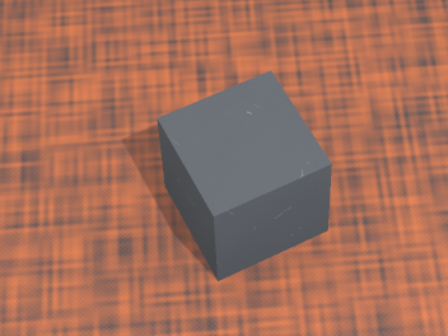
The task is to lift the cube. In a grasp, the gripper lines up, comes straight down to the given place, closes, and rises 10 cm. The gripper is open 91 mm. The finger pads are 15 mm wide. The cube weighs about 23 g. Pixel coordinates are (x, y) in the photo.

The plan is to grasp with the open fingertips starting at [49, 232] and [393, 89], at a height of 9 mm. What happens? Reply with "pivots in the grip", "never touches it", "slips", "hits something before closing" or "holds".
holds
